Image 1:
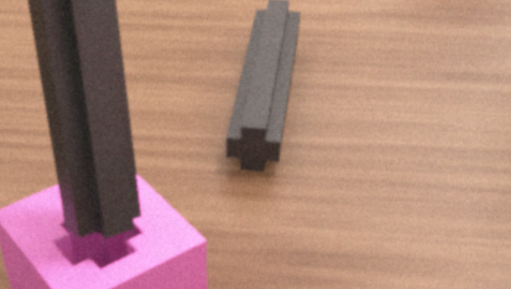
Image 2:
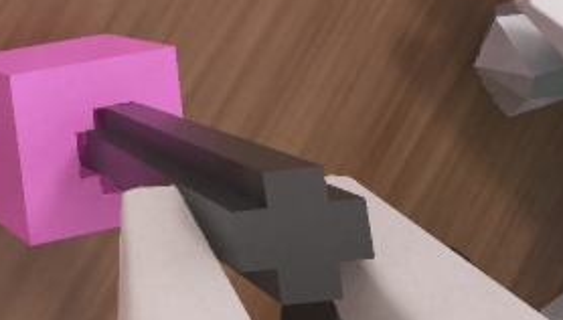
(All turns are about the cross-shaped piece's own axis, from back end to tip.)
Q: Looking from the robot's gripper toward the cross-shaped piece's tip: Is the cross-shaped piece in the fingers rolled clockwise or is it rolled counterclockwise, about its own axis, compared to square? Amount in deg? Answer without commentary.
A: Counterclockwise, 3°
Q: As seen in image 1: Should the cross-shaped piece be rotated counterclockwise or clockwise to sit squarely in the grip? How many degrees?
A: Clockwise, 3°
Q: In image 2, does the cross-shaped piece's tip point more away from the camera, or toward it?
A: Away
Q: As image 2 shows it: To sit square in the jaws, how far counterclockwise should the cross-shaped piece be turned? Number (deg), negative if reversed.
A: -3
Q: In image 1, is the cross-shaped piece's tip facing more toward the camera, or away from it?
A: Away
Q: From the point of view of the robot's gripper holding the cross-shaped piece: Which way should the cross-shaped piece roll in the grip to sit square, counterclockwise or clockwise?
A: Clockwise
